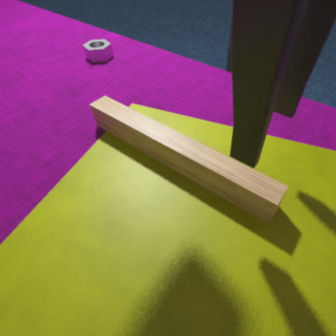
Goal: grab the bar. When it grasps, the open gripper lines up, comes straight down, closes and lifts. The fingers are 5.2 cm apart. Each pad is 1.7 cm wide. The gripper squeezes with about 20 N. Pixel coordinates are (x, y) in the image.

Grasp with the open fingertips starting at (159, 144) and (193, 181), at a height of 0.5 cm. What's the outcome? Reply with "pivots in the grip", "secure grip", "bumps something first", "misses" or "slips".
bumps something first
